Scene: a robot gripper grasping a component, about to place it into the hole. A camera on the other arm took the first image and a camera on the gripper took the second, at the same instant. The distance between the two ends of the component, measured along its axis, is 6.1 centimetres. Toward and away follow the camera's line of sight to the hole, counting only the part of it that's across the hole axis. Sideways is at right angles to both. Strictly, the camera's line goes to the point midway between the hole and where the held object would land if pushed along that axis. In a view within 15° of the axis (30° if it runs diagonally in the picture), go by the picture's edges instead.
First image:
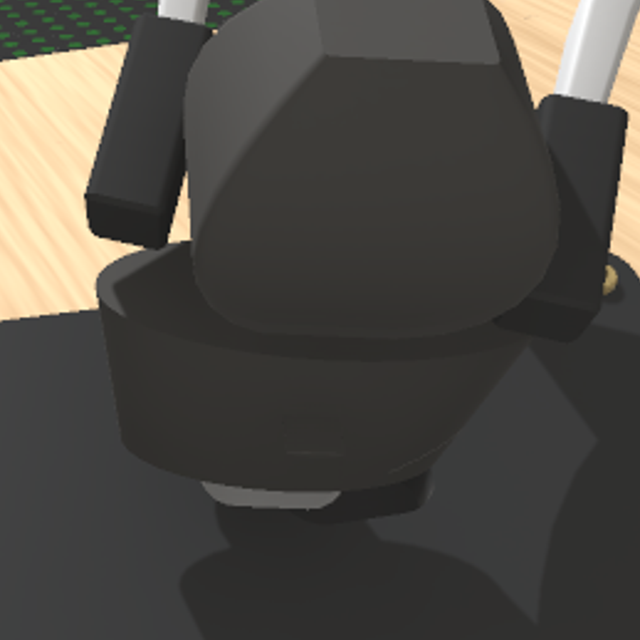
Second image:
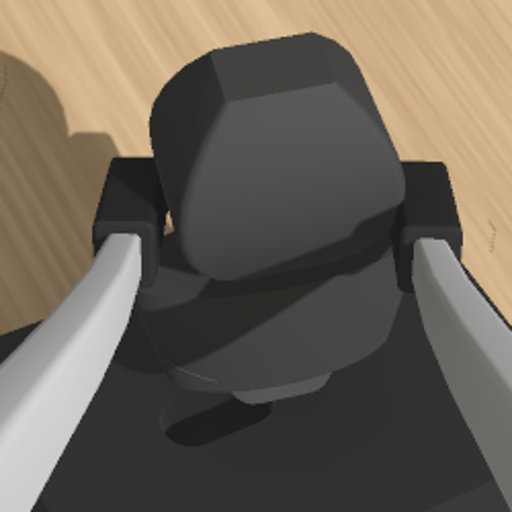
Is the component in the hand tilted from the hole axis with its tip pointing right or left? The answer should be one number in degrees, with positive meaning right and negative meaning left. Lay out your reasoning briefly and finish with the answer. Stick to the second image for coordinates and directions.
Tip at [279, 378]
50 mm back along its center line: [273, 136]
If it were straight, that would be at [279, 132]
The difference has a component of 5.6 px left
At about 8.23 px/mm, that's 5.6 / 8.23 = 0.7 mm
Its rear end leans asin(0.7 / 50) = 1° that way, so its tip points right
=> +1

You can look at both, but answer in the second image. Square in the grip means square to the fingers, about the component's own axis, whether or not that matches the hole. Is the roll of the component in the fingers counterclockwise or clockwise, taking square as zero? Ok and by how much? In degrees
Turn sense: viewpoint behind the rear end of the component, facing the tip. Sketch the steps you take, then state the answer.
Across its tip, its midline runs from [231, 388] to [326, 368]
Square in the fingers, that would run from [230, 378] to [328, 378]
So it's rolled about 15° counterclockwise
=> counterclockwise, 15°

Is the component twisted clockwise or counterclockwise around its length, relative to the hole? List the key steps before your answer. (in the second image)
Across its tip, its midline runs from [231, 388] to [326, 368]
Matched to the hole, that would run from [234, 396] to [323, 360]
So it's rolled about 12° clockwise
=> clockwise

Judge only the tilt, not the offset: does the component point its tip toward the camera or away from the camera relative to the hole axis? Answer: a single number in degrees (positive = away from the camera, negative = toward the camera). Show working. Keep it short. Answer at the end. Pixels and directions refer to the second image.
If it were straight, the component would be seen about 36° from end-on
It's seen about 35° from end-on
Its rear end leans 36 - 35 = 1° toward the camera, so its tip points away from the camera
=> +1

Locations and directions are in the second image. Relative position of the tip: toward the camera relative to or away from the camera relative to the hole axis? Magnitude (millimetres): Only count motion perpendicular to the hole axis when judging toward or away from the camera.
away, 3.5 mm

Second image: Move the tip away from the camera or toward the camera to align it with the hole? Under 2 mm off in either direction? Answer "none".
toward

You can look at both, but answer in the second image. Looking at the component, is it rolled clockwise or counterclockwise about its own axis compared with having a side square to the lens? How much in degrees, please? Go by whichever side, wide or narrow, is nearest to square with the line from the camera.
counterclockwise, 13°

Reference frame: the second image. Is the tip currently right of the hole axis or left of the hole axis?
right

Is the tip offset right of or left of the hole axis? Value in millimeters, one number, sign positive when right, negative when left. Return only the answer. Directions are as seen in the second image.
+9.1
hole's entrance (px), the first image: [354, 480]
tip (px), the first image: [269, 478]
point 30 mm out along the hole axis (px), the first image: [416, 302]
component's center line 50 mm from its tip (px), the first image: [370, 132]
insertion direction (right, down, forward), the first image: [-0.03, 0.67, 0.75]
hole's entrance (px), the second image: [218, 408]
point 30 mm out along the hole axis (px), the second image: [210, 274]
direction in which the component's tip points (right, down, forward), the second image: [0.02, 0.71, 0.71]
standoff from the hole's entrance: 2.1 mm
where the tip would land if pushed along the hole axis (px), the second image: [279, 386]
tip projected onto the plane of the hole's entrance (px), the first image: [266, 489]

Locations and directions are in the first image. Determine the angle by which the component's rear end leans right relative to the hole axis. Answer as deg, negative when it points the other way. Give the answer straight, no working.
+1
